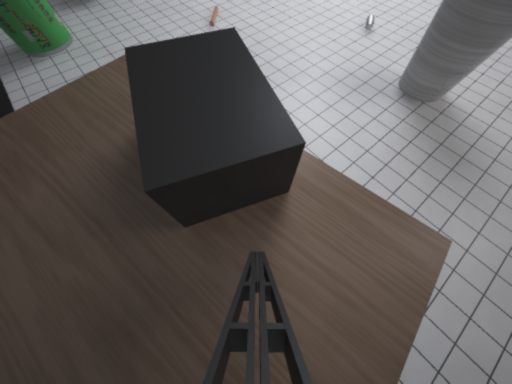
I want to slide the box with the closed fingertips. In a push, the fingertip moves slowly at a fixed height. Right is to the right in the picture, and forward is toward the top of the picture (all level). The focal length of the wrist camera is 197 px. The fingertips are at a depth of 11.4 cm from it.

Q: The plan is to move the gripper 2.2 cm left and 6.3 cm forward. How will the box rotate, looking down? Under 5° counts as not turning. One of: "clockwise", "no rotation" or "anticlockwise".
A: no rotation

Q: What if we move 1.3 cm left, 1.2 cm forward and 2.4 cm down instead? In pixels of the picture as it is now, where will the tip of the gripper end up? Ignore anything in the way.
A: (239, 243)
